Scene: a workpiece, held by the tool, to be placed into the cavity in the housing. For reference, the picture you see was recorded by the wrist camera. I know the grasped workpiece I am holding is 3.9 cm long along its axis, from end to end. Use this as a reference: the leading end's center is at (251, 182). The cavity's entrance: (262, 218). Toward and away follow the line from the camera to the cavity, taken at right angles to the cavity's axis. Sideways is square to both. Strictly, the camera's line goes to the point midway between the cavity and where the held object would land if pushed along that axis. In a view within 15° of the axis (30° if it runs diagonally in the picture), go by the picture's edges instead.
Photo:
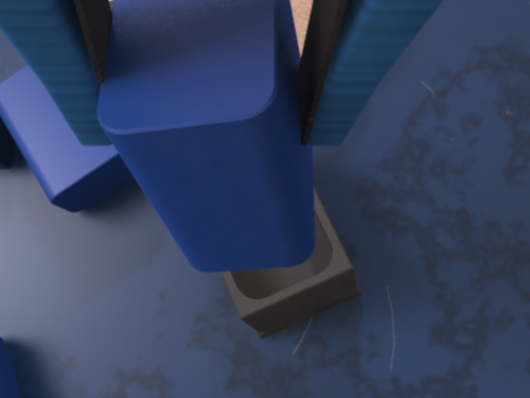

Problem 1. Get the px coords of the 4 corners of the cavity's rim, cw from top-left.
(190, 177), (278, 134), (340, 263), (245, 307)

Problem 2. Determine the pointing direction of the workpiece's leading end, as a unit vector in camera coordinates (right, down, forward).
[0.24, 0.44, 0.86]

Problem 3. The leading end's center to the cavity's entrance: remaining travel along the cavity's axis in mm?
50 mm

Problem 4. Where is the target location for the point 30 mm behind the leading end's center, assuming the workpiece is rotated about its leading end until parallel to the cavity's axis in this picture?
(210, 107)

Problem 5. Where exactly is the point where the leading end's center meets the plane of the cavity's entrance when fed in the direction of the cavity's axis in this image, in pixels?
(287, 249)

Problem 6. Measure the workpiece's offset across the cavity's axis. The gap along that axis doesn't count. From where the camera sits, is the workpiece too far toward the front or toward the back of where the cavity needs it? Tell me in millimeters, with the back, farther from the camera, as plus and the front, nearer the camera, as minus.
-10 mm

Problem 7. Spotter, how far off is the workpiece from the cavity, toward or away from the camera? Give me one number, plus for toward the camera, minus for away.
+10 mm

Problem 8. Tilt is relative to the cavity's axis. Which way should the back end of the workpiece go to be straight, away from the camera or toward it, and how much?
Toward the camera, 12 degrees.

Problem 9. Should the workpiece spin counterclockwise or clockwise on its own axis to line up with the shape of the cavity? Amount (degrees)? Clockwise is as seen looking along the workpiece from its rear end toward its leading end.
counterclockwise, 21°

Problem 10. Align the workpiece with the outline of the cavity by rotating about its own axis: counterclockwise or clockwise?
counterclockwise

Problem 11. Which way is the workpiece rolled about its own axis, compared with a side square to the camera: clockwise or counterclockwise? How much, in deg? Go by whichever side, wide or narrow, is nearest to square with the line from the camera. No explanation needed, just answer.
clockwise, 18°

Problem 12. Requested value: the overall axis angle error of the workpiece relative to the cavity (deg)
13°
